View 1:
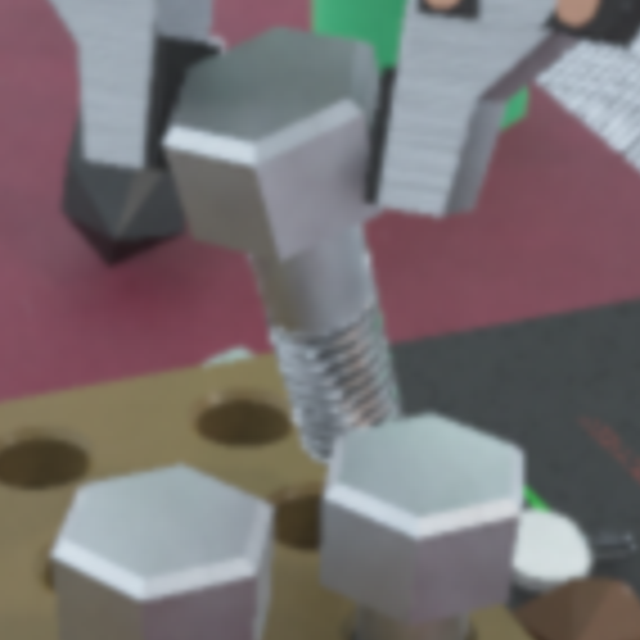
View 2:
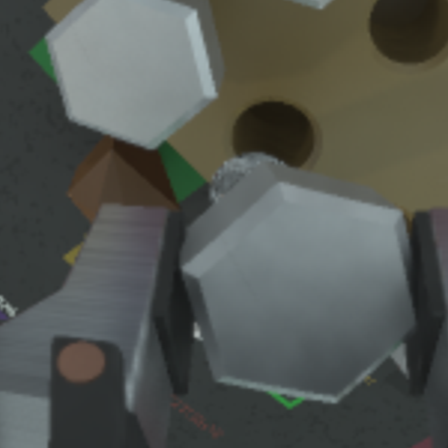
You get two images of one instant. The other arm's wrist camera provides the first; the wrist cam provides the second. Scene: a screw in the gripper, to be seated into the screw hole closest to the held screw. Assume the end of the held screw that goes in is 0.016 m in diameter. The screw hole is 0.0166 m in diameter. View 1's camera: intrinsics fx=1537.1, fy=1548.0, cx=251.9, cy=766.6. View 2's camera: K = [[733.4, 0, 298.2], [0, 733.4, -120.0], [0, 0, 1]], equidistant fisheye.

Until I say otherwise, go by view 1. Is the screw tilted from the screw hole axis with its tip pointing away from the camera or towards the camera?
away
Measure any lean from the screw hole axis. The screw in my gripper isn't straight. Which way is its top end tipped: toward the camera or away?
Toward the camera.
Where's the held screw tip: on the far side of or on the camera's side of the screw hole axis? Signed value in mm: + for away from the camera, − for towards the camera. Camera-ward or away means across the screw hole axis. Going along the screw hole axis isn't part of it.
3.6
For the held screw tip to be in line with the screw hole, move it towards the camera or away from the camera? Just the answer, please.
towards
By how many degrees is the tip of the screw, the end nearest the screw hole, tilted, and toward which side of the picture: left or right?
14° to the right
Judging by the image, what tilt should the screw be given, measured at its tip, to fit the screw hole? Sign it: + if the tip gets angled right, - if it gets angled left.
-14°
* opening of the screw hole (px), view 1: (319, 516)
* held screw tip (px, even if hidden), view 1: (352, 432)
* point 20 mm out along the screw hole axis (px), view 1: (324, 399)
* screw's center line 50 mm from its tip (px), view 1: (278, 133)
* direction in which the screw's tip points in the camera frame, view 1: [0.24, 0.58, 0.78]
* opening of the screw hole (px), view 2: (272, 142)
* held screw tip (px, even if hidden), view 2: (252, 192)
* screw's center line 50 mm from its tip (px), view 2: (300, 284)
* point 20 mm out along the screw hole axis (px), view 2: (268, 188)
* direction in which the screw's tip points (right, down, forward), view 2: [-0.17, 0.19, 0.97]
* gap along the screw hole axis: 12.8 mm
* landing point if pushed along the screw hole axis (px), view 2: (256, 162)
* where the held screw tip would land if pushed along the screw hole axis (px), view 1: (348, 504)
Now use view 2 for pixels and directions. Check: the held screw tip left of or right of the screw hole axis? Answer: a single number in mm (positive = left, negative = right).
2.8
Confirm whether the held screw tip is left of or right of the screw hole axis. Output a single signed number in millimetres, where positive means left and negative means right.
2.8
